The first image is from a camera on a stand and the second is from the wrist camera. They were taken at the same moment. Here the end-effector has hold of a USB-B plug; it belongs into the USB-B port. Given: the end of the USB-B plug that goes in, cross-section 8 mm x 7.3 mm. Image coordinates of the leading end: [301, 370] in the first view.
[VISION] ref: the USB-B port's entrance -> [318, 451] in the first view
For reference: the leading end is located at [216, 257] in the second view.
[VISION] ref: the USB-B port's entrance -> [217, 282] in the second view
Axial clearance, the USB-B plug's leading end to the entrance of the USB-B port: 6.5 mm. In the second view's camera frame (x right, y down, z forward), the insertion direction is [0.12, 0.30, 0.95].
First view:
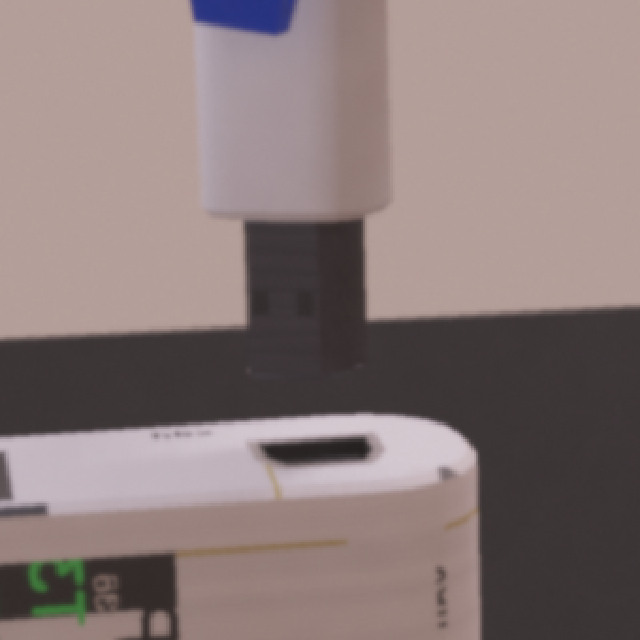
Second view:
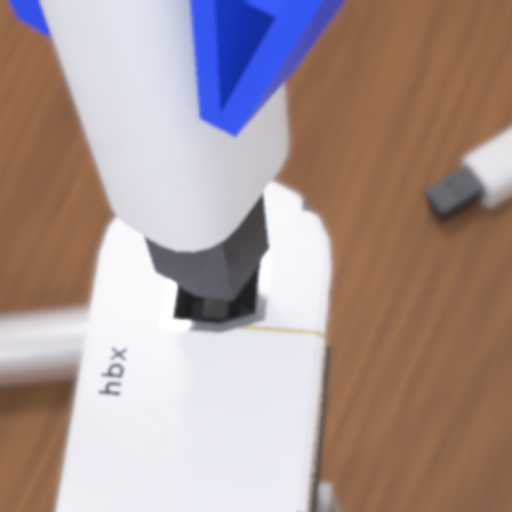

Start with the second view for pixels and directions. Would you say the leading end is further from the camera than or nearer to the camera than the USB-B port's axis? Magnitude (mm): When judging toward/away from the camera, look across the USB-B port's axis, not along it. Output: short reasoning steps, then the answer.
The second view: leading end at [216, 257], USB-B port at [217, 282]
The first view: leading end at [301, 370], USB-B port at [318, 451]
Let g be the gap along the axis, d the offset away from the second view's camera, and s the offset to the right in the second view
s ≈ 0.2 mm
In the second view it looks 2.1 mm out along the axis: 0.48 g + 0.87 d = 2.1
In the first view it looks 6.1 mm out along the axis: 0.97 g + 0.09 d - 0.23 s = 6.1
Solving: g = 6.4 mm, d = -1.1 mm
Answer: 1.1 mm nearer
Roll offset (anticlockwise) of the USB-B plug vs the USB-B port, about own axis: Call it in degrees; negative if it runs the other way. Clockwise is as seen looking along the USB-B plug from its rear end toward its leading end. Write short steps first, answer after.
Across its leading end, its midline runs from [181, 238] to [251, 276]
Matched to the USB-B port, that would run from [174, 255] to [259, 258]
So it's rolled about 28° clockwise
Answer: -28
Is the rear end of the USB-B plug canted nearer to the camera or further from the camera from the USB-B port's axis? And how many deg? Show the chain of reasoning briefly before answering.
If it were straight, the USB-B plug would be seen about 30° from end-on
It's seen about 32° from end-on
Its rear end leans 32 - 30 = 2° further from the camera, so its leading end points nearer to the camera
Answer: 2° further
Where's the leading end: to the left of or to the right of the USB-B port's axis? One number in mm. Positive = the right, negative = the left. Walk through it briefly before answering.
Leading end at [216, 257], USB-B port at [217, 282]
Gap along the axis ≈ 6.5 mm
Pushed straight in, it lands at [220, 293]
Its miss has a component of 1.7 px to the right
Scale that way ≈ 11.03 px/mm
Offset = 1.7 / 11.03 = 0.2 mm
Answer: 0.2
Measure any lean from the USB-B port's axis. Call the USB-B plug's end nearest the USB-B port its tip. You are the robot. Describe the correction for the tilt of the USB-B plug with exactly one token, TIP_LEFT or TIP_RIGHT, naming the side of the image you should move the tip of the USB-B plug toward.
TIP_LEFT
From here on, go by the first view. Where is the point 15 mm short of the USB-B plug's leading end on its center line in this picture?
[295, 170]
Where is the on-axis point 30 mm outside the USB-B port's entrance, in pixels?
[303, 54]
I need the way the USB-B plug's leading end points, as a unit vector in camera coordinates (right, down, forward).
[0.03, 0.98, 0.20]
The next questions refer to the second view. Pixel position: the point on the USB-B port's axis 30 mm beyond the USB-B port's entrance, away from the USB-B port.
[187, 55]
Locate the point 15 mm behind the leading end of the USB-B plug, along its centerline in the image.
[194, 147]
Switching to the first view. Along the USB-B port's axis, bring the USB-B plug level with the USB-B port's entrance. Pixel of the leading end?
[305, 454]
